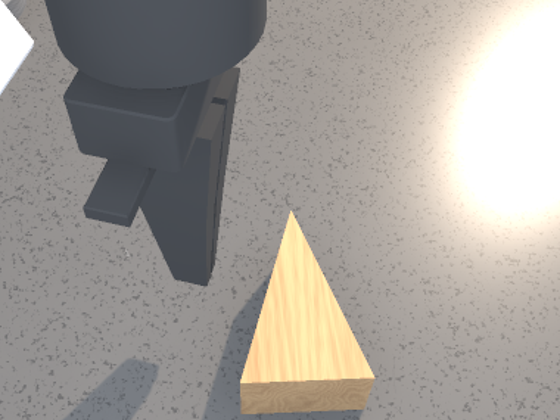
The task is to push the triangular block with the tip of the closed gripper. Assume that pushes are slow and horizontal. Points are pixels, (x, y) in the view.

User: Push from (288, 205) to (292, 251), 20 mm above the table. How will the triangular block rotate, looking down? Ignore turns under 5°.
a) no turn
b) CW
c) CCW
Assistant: a
